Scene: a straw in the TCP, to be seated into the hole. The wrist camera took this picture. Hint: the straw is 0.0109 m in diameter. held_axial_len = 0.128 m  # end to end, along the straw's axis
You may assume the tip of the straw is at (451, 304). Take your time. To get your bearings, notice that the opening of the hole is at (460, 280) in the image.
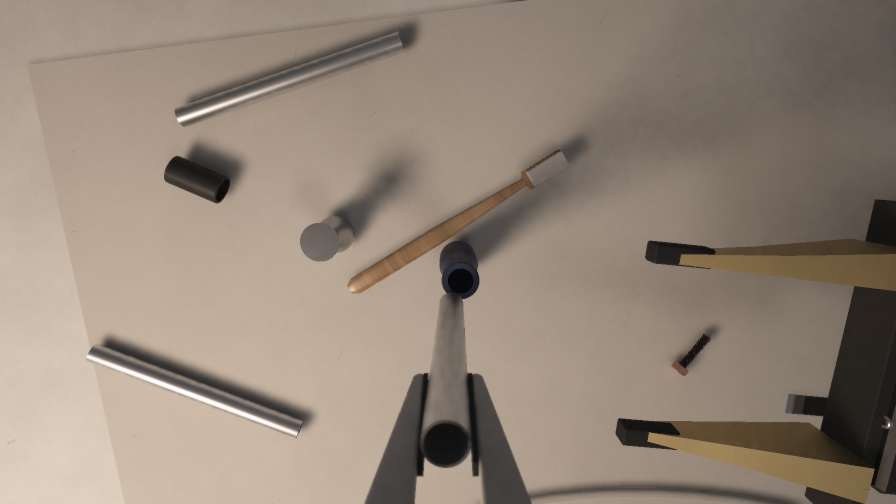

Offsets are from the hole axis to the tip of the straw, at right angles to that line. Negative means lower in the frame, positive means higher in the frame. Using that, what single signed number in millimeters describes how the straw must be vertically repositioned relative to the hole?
+10.0 mm
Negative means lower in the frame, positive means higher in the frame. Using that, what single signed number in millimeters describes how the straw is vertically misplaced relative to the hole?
-10.0 mm
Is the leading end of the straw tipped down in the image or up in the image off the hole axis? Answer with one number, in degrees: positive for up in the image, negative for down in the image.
0
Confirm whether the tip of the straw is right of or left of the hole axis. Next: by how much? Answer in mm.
4.3 mm left
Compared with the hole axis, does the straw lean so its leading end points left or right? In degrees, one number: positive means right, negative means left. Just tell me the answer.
1
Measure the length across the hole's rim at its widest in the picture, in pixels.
26
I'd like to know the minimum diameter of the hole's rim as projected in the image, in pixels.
25
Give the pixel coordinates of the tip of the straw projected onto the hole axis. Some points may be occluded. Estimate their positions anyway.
(460, 282)
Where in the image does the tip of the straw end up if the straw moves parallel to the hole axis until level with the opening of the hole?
(451, 302)
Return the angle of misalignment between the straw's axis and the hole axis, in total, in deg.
1
